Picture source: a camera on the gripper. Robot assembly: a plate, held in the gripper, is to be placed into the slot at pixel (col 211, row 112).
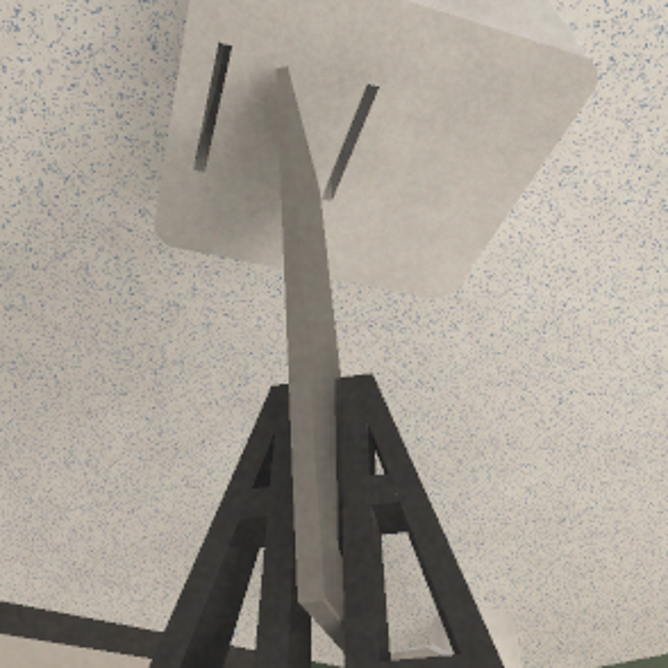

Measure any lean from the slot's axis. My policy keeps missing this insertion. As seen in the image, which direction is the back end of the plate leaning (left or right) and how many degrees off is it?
Right, 5 degrees
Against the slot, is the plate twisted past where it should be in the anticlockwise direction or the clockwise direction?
anticlockwise
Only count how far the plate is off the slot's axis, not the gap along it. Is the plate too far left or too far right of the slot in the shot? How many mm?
Right, 17 mm
